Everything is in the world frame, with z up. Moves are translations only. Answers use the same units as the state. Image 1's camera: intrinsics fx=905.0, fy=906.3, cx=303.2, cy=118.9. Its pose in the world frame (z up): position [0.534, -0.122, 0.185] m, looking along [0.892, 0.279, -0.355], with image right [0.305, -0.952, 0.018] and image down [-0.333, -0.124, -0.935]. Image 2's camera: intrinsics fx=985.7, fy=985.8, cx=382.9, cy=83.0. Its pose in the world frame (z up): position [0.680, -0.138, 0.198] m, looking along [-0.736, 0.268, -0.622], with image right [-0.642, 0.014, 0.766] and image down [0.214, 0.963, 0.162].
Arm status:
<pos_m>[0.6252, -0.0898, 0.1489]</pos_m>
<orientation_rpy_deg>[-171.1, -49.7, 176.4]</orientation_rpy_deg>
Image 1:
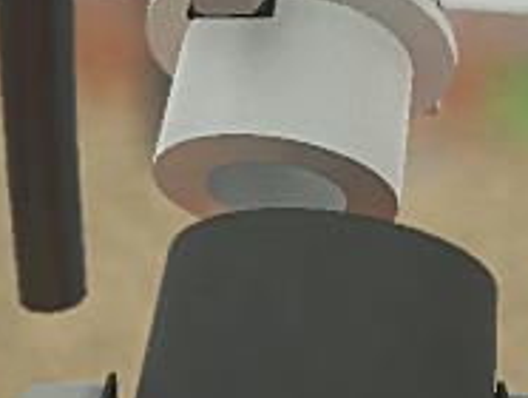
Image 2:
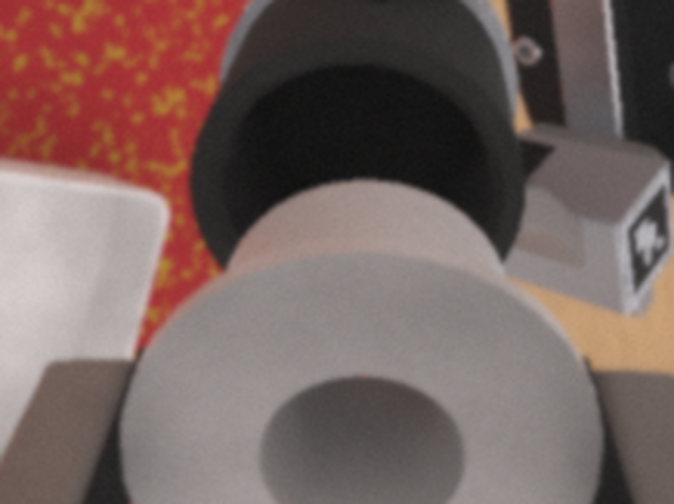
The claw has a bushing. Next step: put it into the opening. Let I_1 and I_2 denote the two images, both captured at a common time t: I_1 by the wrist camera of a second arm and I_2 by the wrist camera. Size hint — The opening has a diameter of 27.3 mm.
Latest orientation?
[-171.1, -49.7, 176.4]
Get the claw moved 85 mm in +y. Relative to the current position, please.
[0.0000, 0.0850, 0.0000]
